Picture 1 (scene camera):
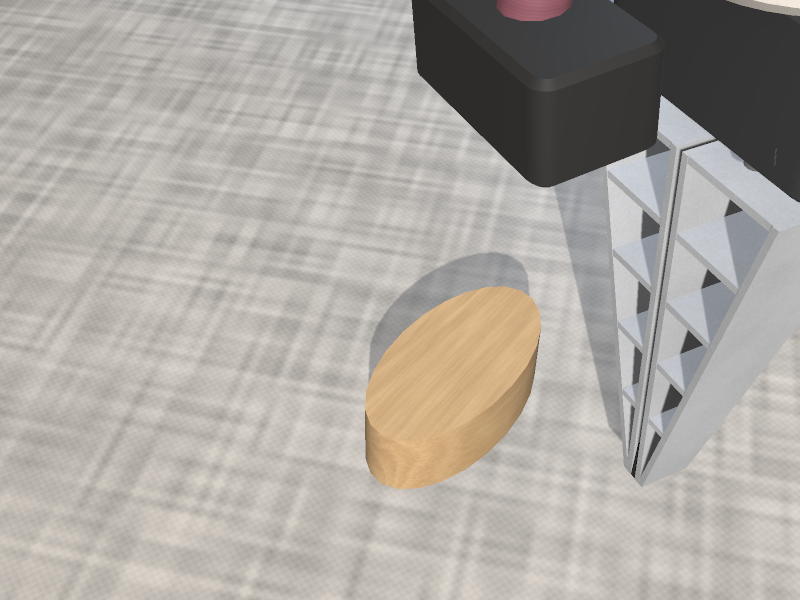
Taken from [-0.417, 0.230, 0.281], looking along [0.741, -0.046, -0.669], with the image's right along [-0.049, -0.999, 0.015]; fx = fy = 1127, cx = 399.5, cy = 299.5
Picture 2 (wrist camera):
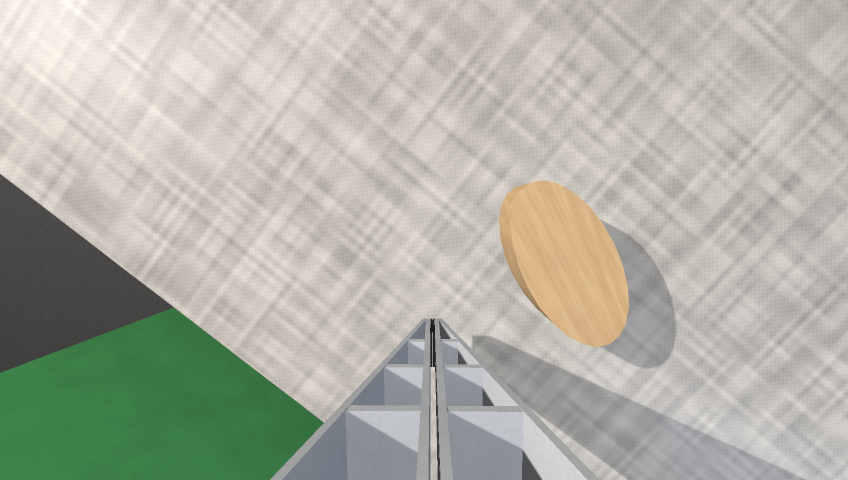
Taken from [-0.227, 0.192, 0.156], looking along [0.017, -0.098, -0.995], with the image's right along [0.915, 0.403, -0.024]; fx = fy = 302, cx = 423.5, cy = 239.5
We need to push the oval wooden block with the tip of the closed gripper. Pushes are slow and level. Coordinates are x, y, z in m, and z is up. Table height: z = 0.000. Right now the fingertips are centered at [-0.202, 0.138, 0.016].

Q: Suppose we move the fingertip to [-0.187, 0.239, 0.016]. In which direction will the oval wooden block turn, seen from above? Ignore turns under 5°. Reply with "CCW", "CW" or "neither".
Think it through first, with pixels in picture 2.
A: The push goes from [432, 335] to [554, 151].
In picture 2, it goes mostly up.
The center of mass is at [559, 261]. Projected to the push's height, it's at [563, 262].
The push's line passes left of the center of mass.
Pushing up, left of the center of mass, turns it clockwise.
Answer: CW
